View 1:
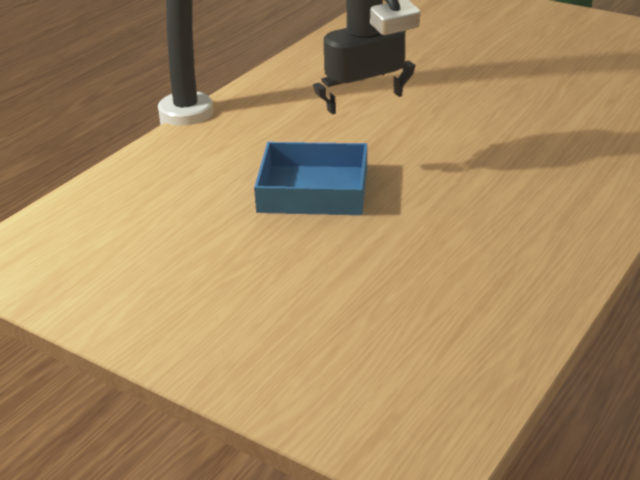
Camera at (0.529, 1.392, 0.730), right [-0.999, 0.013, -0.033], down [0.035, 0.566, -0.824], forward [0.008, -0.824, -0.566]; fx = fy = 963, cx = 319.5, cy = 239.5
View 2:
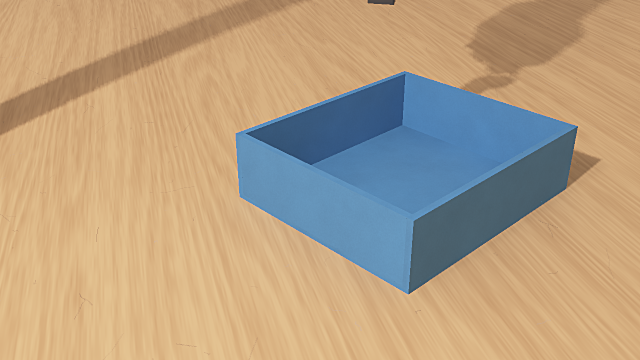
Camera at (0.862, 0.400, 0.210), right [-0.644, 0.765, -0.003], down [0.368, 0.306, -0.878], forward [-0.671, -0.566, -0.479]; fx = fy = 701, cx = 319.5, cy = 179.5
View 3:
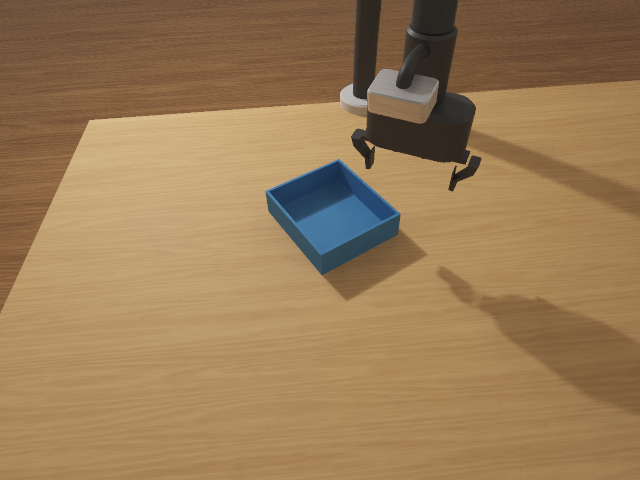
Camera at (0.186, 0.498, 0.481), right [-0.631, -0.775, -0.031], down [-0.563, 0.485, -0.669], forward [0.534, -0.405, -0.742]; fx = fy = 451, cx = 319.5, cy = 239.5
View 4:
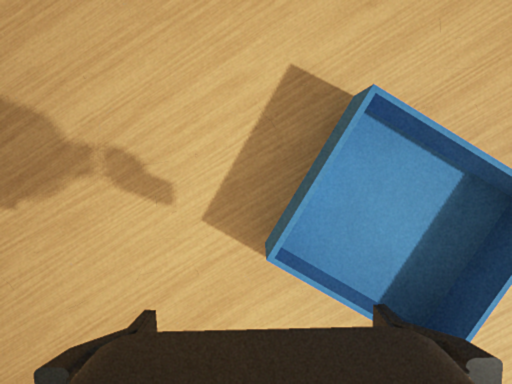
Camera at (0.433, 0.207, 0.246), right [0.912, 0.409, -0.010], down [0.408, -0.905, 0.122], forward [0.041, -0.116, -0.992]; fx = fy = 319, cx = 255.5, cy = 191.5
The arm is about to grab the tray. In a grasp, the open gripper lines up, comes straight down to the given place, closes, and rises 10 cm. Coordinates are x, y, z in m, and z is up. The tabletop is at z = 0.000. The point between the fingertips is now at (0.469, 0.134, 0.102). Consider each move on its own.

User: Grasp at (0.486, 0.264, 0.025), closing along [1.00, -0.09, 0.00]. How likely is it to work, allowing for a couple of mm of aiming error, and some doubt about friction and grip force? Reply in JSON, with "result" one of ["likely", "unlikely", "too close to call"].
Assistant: {"result": "unlikely"}

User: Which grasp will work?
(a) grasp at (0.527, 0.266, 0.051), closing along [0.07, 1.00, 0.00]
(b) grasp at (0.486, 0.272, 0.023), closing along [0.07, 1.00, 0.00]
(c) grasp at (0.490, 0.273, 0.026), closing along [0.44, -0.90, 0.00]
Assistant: (c)

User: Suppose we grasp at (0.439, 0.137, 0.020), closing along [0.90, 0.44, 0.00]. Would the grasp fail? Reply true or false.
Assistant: false

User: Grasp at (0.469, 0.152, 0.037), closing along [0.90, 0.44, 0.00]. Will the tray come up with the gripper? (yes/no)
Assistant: yes

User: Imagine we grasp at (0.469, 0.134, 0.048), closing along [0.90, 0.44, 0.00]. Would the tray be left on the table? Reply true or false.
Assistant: true

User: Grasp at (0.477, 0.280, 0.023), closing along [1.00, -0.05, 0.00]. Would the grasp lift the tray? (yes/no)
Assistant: no
